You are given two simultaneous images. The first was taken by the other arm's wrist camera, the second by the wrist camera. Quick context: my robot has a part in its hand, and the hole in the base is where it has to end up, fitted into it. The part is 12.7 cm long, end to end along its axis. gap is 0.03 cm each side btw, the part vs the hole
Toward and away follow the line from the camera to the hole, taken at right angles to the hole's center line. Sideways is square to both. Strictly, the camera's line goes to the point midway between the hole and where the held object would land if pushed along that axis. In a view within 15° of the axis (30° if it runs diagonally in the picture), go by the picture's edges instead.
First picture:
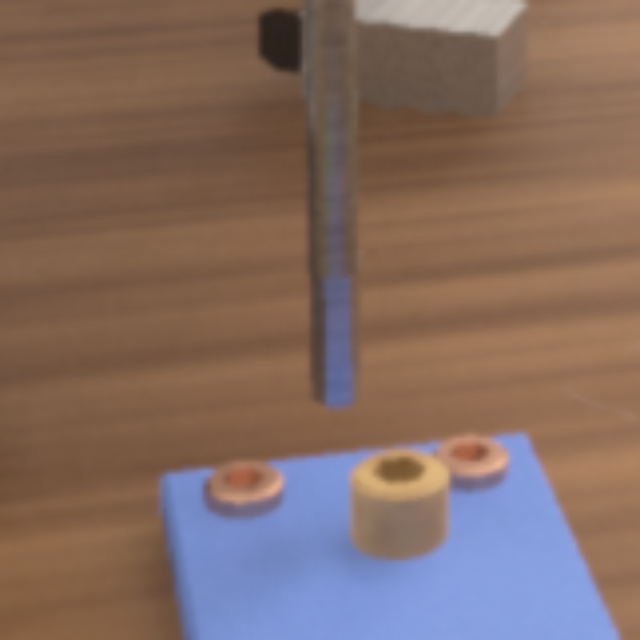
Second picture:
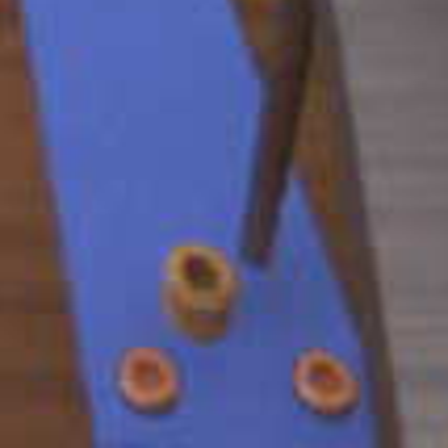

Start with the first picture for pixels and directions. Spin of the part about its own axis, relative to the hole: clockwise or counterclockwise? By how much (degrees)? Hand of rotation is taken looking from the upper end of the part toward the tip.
Hard to tell from this view: probably between 25 degrees clockwise and 5 degrees counterclockwise. I'd look again from closer, or from another side.

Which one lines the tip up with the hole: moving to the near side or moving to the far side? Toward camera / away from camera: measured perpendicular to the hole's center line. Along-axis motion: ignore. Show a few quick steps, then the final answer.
The first picture: tip at x=335, y=398, hole at x=399, y=470
The second picture: tip at x=255, y=256, hole at x=200, y=272
Let g be the gap along the axis, d the offset away from the first picture's camera, and s the offset to the right in the first picture
s ≈ -4.4 mm
In the first picture it looks 5.1 mm out along the axis: 0.87 g + 0.49 d + 0.01 s = 5.1
In the second picture it looks 3.0 mm out along the axis: 0.62 g - 0.76 d - 0.18 s = 3.0
Solving: g = 5.2 mm, d = 1.3 mm
Answer: near side
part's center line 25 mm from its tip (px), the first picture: x=330, y=65
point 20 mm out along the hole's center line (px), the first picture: x=399, y=209
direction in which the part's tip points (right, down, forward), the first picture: [-0.03, 0.95, 0.30]
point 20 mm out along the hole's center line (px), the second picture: x=223, y=121
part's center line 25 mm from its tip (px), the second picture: x=290, y=56
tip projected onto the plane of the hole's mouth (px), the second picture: x=248, y=293
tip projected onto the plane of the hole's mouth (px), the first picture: x=336, y=463

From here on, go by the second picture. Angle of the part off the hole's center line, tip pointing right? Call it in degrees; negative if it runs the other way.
0
